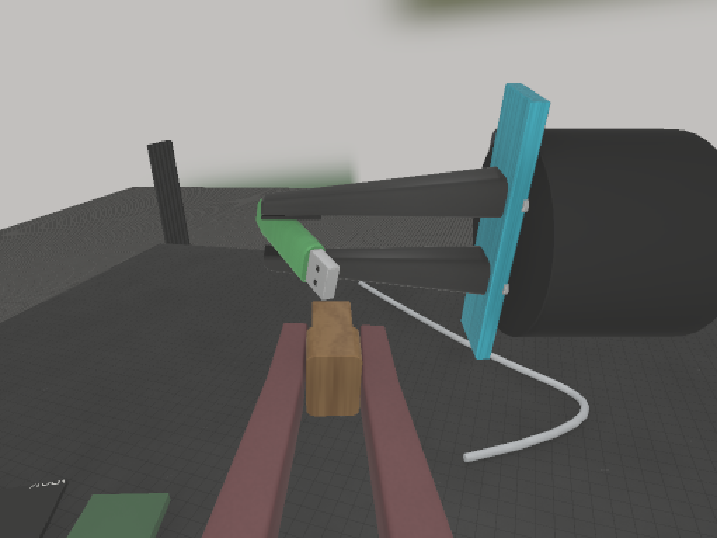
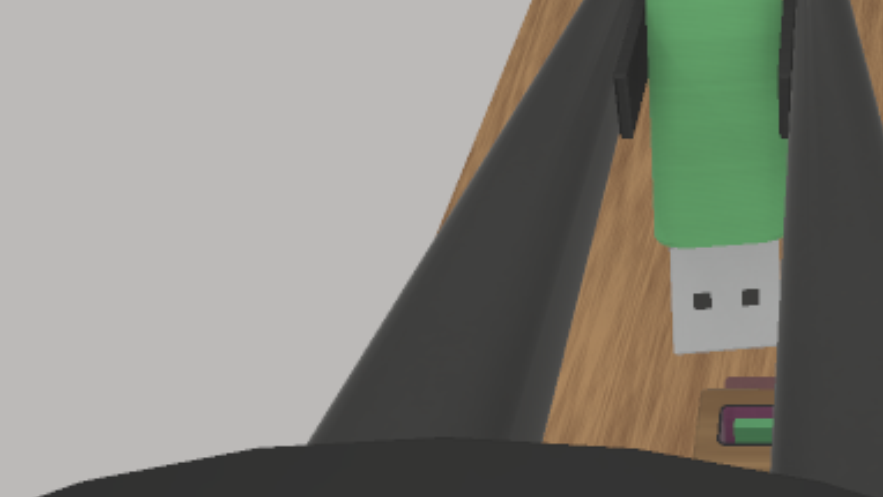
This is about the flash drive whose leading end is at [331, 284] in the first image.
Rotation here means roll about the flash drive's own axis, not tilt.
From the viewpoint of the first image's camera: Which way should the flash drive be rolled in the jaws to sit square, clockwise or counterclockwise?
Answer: counterclockwise
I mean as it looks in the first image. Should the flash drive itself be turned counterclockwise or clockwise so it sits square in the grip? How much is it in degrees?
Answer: 9 degrees counterclockwise
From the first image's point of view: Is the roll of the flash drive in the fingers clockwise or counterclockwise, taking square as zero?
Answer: clockwise
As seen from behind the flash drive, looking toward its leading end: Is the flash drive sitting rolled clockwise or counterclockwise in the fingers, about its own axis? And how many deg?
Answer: 9 degrees counterclockwise
